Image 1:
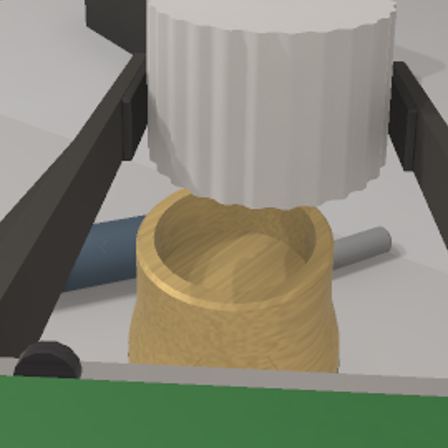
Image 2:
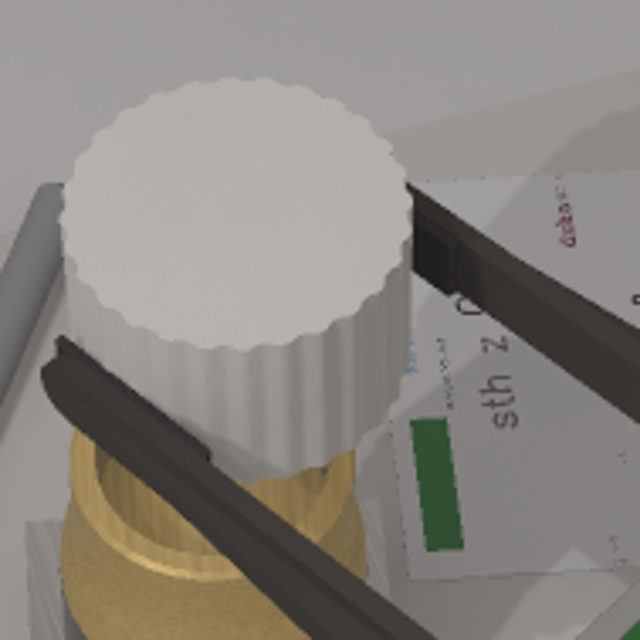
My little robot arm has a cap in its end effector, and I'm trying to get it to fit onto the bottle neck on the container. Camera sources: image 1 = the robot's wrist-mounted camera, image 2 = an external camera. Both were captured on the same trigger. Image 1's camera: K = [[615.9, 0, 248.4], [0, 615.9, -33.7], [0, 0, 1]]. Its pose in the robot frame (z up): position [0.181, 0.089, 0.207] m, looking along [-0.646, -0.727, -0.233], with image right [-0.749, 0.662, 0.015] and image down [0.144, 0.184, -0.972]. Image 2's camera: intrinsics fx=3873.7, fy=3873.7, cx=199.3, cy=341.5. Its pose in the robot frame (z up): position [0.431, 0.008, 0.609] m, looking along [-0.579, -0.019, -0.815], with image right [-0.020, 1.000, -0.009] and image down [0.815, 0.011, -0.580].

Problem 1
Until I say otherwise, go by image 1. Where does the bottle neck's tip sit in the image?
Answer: (235, 231)
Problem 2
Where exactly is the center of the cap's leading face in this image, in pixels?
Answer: (266, 142)
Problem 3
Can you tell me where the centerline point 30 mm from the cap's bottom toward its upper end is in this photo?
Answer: (270, 6)
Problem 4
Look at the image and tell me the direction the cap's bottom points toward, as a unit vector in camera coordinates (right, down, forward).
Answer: [-0.02, 0.98, 0.19]
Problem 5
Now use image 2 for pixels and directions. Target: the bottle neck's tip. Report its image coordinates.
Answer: (212, 455)
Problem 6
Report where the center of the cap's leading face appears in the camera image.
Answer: (241, 346)
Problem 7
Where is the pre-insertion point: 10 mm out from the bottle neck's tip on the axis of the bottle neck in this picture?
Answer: (211, 418)
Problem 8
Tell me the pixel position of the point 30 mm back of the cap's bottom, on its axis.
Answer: (236, 218)
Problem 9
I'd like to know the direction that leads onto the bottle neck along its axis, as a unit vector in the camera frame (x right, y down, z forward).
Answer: [0.01, 0.58, 0.81]
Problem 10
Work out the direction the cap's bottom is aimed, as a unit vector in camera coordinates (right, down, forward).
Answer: [0.03, 0.61, 0.79]
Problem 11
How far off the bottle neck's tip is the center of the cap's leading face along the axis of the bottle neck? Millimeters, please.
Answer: 22 mm
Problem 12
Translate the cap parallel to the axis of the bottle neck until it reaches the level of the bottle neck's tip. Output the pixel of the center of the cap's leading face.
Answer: (241, 430)
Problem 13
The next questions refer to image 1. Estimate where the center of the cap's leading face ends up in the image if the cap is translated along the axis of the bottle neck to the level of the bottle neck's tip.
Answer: (264, 232)
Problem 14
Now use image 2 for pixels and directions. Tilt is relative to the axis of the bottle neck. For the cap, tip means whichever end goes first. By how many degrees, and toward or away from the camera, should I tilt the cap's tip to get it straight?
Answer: 2 degrees, away from the camera.
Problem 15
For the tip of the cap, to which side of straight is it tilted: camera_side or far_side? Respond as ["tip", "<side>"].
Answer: ["tip", "camera_side"]
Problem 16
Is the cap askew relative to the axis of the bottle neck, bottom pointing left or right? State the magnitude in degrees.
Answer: Right, 1°
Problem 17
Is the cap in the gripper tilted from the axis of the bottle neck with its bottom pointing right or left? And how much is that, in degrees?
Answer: Right, 1°
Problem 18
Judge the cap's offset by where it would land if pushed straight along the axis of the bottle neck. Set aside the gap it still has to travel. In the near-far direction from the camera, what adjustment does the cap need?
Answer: Move it nearer the camera.
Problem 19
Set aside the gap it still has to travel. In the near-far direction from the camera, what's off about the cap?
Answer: It's too far from the camera.
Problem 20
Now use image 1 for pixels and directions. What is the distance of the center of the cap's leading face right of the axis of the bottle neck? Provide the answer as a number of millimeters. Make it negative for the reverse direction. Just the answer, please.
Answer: 6
